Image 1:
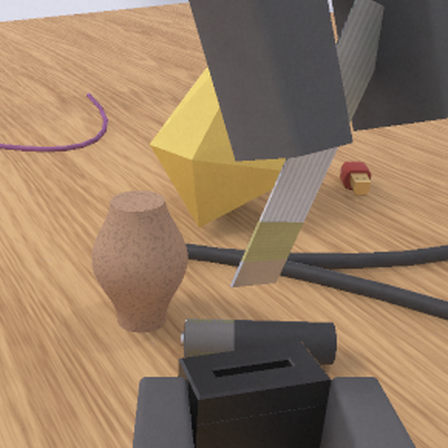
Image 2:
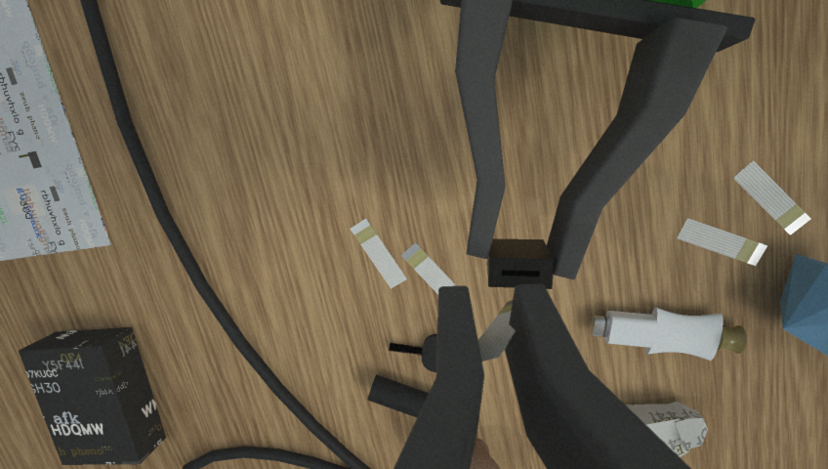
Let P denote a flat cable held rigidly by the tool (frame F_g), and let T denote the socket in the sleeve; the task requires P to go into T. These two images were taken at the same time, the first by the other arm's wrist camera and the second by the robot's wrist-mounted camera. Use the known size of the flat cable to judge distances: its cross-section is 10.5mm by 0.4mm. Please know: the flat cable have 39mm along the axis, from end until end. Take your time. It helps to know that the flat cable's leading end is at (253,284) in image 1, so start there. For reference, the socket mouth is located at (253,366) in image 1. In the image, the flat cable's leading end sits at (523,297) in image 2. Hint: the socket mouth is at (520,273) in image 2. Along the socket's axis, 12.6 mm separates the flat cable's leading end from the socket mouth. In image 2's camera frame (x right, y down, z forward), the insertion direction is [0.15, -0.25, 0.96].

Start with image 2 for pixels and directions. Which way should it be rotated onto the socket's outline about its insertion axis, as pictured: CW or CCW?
CW
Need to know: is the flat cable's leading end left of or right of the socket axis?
left
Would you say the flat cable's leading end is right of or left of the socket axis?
left
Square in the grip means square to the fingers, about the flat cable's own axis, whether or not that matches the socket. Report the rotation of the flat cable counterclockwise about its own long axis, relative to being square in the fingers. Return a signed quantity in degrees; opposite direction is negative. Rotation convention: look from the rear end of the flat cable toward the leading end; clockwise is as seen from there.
+28
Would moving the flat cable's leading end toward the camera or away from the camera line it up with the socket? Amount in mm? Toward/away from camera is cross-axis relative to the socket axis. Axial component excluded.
toward, 2.6 mm
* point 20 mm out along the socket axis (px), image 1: (264,246)
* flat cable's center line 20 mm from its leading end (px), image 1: (313,152)
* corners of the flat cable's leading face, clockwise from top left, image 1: (230,286), (273,281), (275,283), (232,287)
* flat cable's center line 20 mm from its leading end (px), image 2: (503,325)
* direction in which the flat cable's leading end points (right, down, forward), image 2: [0.47, -0.24, 0.85]
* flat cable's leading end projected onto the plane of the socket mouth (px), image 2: (519,281)
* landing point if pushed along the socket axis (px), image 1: (247,356)
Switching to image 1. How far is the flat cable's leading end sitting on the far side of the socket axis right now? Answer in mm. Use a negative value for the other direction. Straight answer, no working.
+2.6
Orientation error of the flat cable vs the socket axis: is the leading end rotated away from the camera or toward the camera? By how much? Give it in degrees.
toward, 9 deg
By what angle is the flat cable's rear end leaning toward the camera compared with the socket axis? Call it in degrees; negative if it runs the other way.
-9
